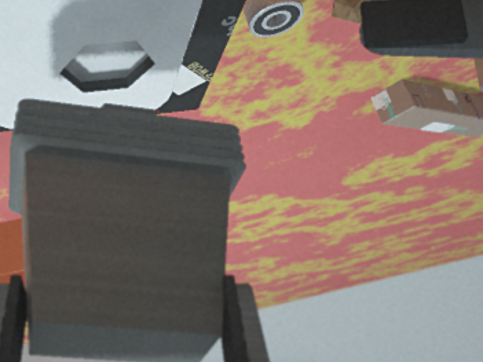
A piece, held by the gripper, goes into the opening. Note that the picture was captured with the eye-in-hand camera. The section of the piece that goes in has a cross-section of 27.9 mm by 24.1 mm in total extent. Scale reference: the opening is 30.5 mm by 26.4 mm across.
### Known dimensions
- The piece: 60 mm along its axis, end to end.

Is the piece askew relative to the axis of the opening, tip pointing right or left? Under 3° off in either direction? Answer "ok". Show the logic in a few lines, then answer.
Tip at (121, 134)
50 mm back along its center line: (121, 299)
If it were straight, that would be at (156, 314)
The difference has a component of 29.7 px left
At about 4.28 px/mm, that's 29.7 / 4.28 = 6.9 mm
Its tail end leans asin(6.9 / 50) = 8° that way, so its tip points right
=> Right

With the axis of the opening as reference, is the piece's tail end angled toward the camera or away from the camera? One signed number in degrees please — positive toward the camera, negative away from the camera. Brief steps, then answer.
If it were straight, the piece would be seen about 65° from end-on
It's seen about 47° from end-on
Its tail end leans 65 - 47 = 18° toward the camera, so its tip points away from the camera
=> 18

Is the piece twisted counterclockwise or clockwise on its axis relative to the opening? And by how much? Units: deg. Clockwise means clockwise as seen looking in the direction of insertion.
7° clockwise

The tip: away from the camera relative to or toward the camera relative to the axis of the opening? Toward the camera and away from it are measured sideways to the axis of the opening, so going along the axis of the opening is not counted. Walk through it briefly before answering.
Tip at (121, 134), opening at (108, 68)
Gap along the axis ≈ 25.0 mm
Pushed straight in, it lands at (107, 61)
Its miss has a component of 6.6 px toward the camera
Scale that way ≈ 1.8 px/mm
Offset = 6.6 / 1.8 = 3.7 mm
=> Toward
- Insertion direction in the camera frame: [-0.17, -0.90, 0.40]
